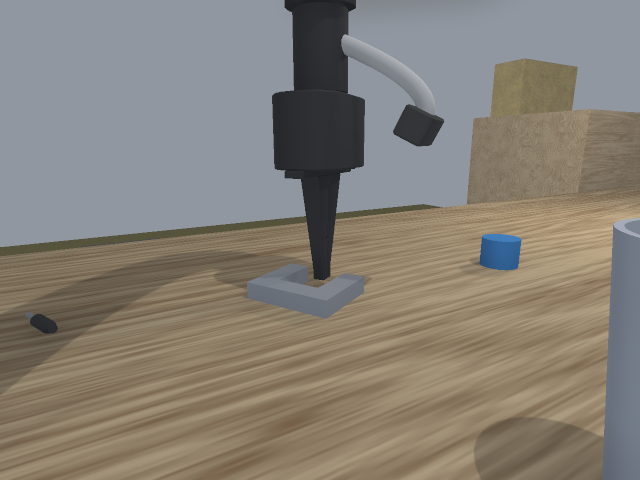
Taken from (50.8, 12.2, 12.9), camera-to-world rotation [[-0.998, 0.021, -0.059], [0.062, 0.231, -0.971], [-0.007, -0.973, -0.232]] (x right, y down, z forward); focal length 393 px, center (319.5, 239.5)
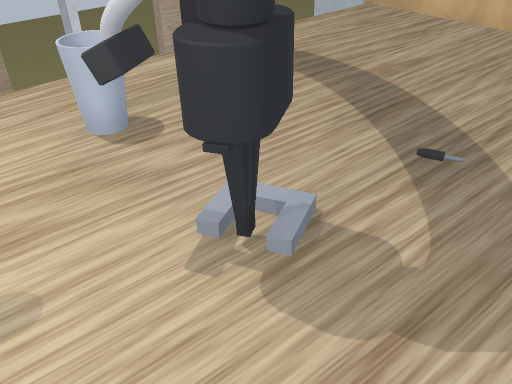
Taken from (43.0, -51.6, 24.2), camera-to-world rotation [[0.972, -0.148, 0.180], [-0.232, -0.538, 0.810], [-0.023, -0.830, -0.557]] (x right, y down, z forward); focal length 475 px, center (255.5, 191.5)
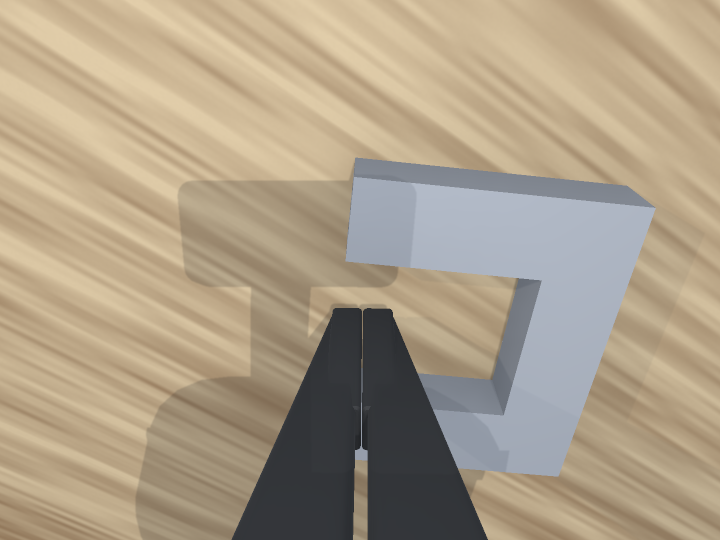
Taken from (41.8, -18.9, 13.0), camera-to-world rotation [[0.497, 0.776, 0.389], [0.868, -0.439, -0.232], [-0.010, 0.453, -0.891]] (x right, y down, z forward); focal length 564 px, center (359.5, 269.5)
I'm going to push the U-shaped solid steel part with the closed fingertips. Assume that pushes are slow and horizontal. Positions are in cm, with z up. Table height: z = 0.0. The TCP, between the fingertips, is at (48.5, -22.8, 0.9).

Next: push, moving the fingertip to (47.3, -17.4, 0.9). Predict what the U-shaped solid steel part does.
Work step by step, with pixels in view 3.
The push goes from (362, 326) to (546, 185).
In view 3, it goes mostly right.
The center of mass is at (486, 332).
The push's line passes above the center of mass.
Pushing right, above the center of mass, turns it clockwise.
Answer: It slides, and turns clockwise by about 30° (seen from above).

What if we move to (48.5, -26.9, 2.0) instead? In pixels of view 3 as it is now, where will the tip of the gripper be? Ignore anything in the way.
(222, 417)

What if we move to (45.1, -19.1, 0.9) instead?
(435, 135)
